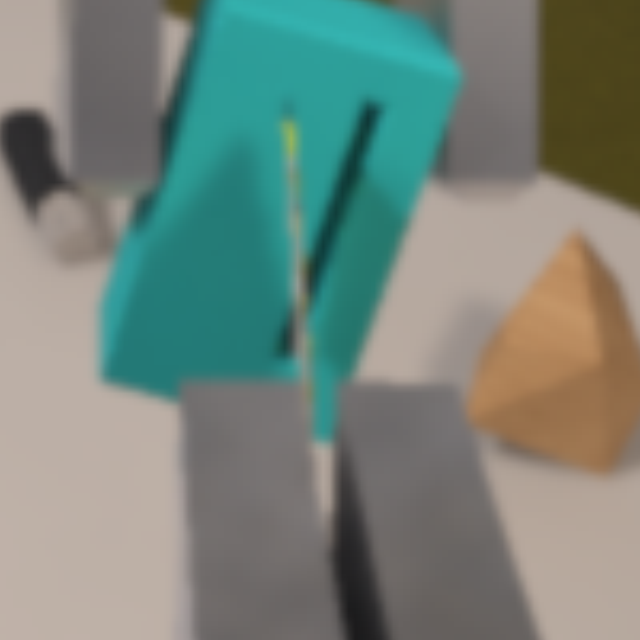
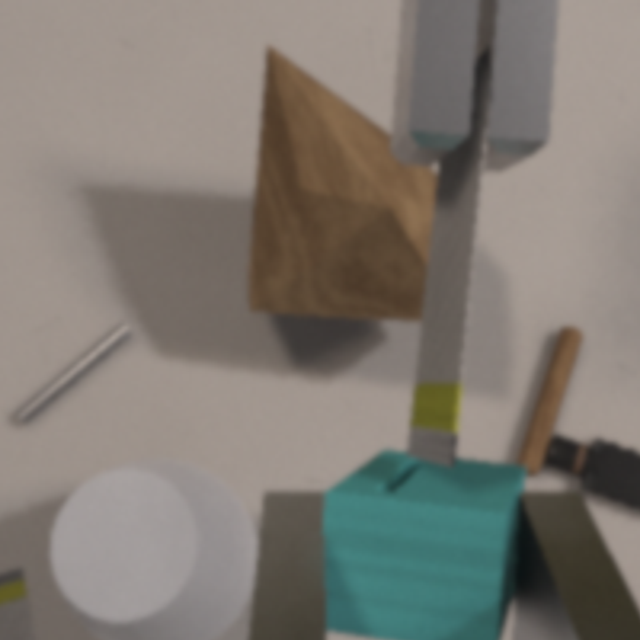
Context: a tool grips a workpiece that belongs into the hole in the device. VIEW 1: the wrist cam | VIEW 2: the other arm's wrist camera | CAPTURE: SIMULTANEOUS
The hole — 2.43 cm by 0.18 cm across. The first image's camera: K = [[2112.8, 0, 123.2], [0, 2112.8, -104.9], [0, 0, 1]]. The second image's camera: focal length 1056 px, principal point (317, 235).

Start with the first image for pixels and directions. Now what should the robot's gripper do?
Tilt the workpiece's tail end 5° right and 6° closer to the camera, pivoting on its tip. Roll it 23° clockwise, as seen from its tail end. Move the workpiece 2.4 mm right and 2.8 mm farther from the camera. Then guide it straight in.

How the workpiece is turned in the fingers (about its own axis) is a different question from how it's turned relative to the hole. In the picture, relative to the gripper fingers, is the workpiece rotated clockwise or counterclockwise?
It's rotated counterclockwise.
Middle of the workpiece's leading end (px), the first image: (297, 223)
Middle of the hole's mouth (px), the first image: (329, 236)
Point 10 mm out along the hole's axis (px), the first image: (341, 285)
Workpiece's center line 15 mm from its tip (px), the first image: (302, 321)
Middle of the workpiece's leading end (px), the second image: (428, 460)
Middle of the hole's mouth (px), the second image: (402, 474)
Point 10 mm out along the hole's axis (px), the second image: (408, 397)
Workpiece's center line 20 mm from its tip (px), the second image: (444, 306)
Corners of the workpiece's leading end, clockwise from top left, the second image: (407, 455), (410, 456), (453, 467), (449, 466)
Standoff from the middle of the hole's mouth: 2.3 mm
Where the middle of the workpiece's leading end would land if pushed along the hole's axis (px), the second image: (427, 479)
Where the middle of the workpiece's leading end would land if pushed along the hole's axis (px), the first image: (295, 212)

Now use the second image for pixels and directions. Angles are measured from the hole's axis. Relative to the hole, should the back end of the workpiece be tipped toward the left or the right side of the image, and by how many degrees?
Toward the left side, 2 degrees

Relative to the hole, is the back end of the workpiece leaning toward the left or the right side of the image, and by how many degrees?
Toward the right side, 2 degrees
